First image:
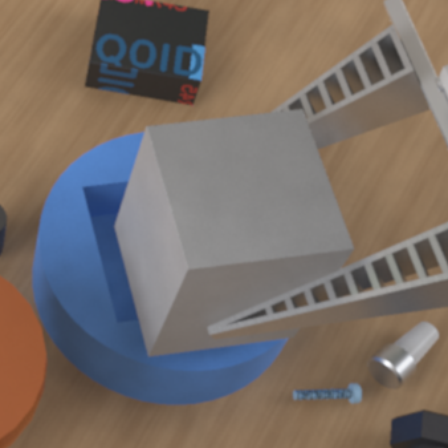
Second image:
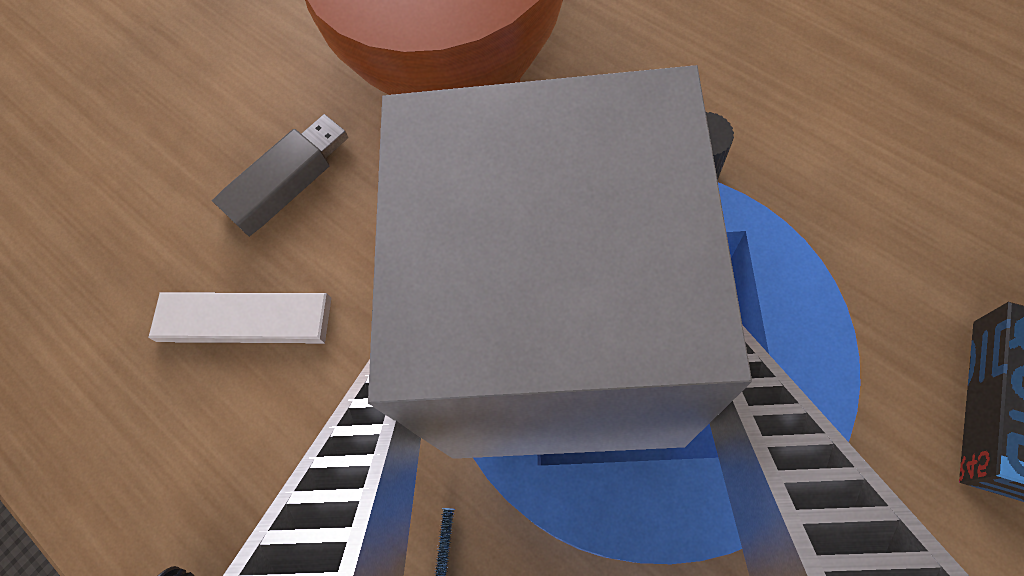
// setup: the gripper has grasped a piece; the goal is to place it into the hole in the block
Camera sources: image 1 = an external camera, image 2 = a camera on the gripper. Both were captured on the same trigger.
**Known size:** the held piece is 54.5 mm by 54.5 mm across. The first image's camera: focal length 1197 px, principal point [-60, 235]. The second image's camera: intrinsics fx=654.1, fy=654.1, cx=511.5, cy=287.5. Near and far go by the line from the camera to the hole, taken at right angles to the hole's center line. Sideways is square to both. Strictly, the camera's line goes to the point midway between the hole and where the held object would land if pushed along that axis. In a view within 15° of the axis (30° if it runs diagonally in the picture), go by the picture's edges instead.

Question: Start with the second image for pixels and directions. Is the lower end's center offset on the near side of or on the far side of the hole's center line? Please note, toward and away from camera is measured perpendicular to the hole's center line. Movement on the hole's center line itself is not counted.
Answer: near side
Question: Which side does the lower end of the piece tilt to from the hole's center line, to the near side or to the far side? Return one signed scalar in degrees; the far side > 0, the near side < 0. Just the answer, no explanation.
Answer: 1
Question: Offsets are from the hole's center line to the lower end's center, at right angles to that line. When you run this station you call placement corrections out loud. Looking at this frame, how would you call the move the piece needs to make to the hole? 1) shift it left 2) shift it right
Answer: 2
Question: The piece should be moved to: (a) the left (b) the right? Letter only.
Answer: b
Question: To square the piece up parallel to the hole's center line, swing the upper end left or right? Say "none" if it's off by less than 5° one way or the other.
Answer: none
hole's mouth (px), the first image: [175, 242]
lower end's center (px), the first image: [201, 280]
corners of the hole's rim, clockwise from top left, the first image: [82, 186], [229, 168], [274, 301], [117, 322]
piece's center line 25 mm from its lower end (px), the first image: [217, 248]
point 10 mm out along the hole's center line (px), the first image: [180, 229]
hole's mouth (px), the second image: [647, 341]
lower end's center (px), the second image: [560, 342]
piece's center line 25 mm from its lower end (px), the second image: [555, 309]
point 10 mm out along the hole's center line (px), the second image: [651, 329]
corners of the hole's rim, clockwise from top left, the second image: [527, 245], [745, 230], [788, 454], [537, 465]
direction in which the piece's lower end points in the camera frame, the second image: [0.10, 0.36, 0.93]
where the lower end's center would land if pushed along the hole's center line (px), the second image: [560, 354]
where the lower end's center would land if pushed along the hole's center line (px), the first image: [196, 294]
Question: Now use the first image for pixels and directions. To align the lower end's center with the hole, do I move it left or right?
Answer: left
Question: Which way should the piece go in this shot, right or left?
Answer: It should go left.
